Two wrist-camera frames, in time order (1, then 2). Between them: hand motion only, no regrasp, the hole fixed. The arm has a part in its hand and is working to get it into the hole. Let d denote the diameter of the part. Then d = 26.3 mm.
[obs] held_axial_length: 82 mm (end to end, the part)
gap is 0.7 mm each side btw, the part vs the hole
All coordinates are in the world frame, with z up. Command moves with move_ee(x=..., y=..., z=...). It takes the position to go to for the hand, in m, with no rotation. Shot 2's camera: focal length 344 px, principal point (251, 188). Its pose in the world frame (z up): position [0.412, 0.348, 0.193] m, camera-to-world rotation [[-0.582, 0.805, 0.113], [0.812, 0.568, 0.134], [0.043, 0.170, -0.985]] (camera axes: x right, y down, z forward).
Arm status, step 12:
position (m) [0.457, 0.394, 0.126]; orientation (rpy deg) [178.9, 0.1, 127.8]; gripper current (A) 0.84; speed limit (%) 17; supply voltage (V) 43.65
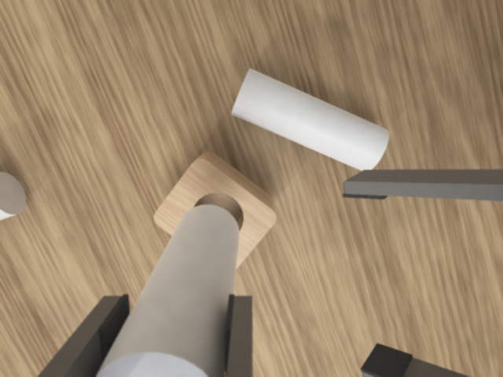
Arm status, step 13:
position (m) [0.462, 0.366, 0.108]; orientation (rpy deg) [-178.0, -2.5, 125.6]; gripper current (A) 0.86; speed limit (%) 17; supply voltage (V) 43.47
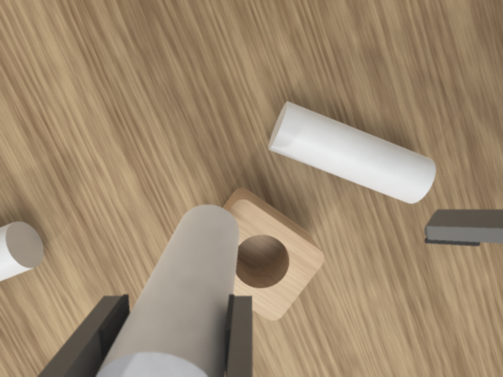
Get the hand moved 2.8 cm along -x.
move_ee(x=0.434, y=0.366, z=0.108)
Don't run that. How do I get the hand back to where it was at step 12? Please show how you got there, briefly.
Now at [0.462, 0.366, 0.108]
Move by [-0.005, 0.028, 0.018]
x: 0.462 - 0.005 = 0.457
y: 0.366 + 0.028 = 0.394
z: 0.108 + 0.018 = 0.126
=> move_ee(x=0.457, y=0.394, z=0.126)
